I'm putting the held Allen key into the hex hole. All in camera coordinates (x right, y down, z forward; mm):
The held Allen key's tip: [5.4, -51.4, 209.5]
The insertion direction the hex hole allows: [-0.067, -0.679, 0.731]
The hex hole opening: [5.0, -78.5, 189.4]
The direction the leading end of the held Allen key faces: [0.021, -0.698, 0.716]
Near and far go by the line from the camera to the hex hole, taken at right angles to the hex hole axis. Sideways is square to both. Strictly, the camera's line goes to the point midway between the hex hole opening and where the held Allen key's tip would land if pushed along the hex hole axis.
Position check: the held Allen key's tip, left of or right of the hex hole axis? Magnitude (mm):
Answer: Left, 6.5 mm
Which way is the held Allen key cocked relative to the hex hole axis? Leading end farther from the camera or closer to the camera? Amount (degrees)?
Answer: 0°
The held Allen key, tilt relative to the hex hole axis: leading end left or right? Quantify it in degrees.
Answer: Right, 5°
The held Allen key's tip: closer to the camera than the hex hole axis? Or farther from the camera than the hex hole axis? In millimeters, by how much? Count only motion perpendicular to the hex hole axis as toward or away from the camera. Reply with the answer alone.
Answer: Farther, 32.9 mm
